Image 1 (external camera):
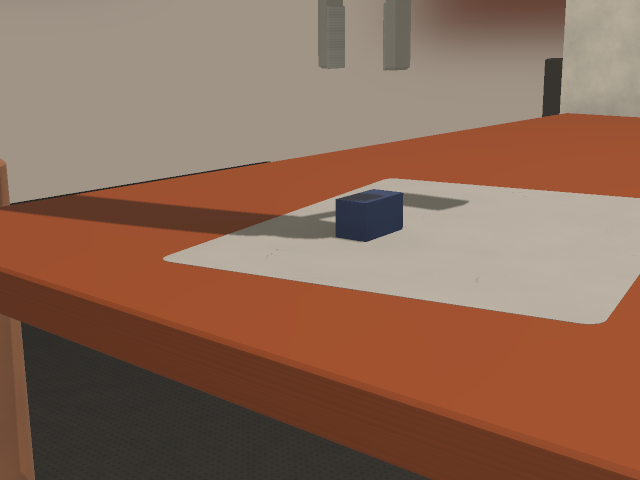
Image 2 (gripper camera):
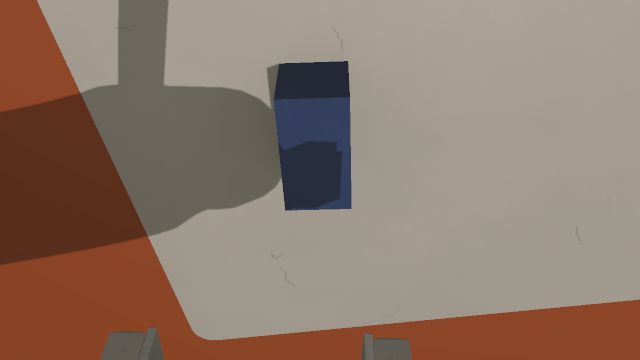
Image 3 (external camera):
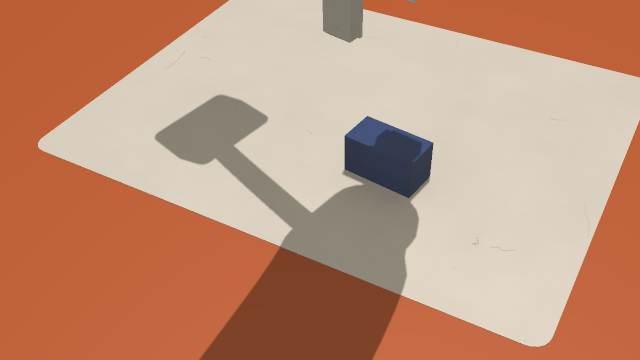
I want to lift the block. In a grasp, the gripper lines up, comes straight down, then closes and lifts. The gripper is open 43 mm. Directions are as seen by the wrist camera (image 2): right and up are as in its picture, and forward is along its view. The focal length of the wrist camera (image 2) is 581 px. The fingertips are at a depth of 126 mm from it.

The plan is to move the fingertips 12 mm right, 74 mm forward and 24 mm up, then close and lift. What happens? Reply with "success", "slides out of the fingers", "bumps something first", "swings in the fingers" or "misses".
misses

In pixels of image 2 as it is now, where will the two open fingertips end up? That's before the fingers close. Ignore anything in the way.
(255, 217) and (379, 220)

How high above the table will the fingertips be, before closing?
33 mm

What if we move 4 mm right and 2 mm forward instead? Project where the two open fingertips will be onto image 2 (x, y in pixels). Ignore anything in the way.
(182, 348) and (377, 353)
